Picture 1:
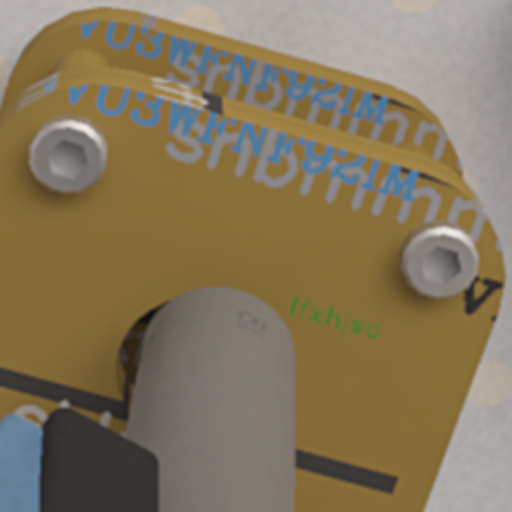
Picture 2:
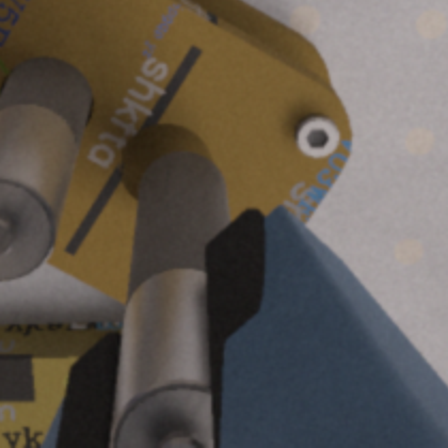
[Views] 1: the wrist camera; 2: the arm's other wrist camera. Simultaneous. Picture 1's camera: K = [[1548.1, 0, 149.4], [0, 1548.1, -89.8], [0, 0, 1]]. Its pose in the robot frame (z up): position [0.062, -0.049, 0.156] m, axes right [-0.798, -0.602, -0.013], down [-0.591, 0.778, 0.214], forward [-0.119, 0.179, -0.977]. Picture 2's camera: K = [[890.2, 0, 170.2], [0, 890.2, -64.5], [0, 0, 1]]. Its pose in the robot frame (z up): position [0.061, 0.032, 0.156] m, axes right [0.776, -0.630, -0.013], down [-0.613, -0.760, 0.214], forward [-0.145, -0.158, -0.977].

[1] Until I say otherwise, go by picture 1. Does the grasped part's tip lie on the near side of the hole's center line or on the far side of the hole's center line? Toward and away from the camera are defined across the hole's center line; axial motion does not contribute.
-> Near side
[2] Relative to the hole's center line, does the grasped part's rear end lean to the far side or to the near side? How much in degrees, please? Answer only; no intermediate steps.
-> 1° to the far side
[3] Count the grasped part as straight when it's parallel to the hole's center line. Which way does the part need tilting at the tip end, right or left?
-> Left
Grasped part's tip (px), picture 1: (218, 353)
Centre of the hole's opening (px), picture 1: (196, 370)
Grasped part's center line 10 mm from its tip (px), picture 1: (210, 435)
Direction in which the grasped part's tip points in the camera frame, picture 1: [0.09, -0.23, 0.97]
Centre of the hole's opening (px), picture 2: (165, 167)
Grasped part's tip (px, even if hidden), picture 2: (182, 191)
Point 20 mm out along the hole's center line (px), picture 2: (162, 260)
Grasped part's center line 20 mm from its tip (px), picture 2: (183, 277)
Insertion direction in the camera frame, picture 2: [0.01, -0.21, 0.98]
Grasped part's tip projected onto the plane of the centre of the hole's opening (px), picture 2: (182, 182)
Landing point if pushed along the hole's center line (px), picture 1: (217, 338)
